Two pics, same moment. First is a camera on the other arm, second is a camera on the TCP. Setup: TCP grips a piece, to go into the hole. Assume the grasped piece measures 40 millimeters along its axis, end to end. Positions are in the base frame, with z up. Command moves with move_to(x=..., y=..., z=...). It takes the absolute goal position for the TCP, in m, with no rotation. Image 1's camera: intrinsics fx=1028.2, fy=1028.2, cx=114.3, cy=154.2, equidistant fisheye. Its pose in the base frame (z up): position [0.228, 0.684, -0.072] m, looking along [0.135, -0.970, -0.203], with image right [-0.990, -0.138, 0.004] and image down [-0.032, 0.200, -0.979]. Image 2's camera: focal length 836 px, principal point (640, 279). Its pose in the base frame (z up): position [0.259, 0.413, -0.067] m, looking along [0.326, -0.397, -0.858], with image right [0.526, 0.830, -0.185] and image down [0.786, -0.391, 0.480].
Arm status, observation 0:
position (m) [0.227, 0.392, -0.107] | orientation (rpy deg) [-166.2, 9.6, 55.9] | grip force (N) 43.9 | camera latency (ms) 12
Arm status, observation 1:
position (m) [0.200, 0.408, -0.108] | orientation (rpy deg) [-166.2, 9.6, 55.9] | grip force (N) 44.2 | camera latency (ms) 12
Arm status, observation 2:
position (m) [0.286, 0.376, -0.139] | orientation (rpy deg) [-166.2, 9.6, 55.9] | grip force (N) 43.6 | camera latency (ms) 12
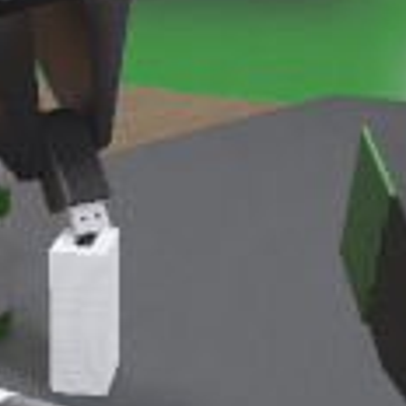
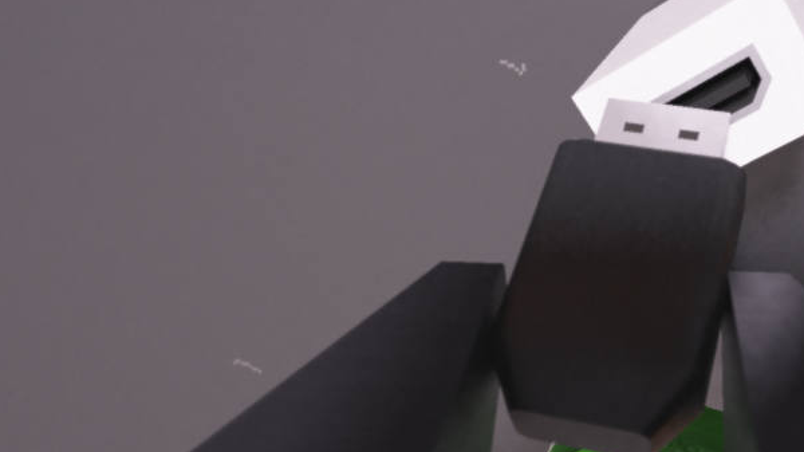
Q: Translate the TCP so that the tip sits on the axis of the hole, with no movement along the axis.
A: move_to(x=0.287, y=0.380, z=-0.139)
